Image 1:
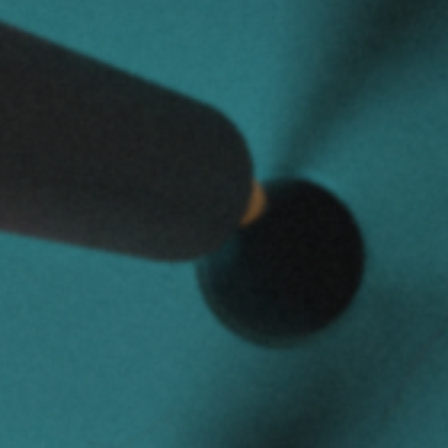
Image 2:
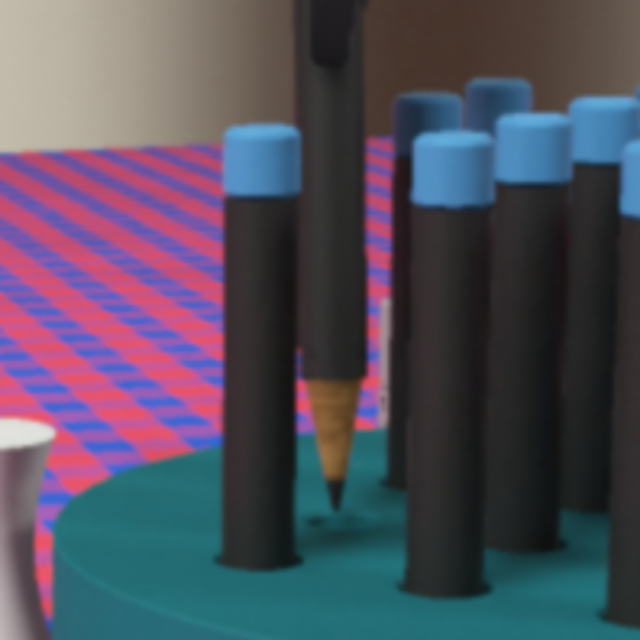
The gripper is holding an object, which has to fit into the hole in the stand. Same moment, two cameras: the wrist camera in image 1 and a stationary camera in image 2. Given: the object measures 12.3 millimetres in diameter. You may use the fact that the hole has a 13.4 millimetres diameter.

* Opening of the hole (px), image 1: [283, 257]
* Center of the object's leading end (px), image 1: [261, 205]
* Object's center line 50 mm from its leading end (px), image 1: [54, 145]
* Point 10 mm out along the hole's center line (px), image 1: [254, 261]
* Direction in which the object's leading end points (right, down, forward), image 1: [0.35, 0.02, 0.94]
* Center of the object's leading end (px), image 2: [336, 511]
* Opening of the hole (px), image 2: [343, 519]
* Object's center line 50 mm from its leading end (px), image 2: [331, 231]
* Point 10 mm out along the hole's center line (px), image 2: [344, 464]
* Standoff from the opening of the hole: 0 mm
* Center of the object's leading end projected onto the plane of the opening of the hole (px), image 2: [336, 512]
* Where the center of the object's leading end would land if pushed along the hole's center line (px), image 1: [262, 205]

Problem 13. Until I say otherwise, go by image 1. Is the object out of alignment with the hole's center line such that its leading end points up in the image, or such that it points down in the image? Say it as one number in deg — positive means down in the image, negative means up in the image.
5.0

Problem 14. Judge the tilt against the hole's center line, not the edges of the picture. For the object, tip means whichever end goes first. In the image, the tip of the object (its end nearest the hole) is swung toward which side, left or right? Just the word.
right

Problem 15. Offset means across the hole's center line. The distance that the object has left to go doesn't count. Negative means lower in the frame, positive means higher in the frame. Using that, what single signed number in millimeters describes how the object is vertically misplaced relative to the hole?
+4 mm
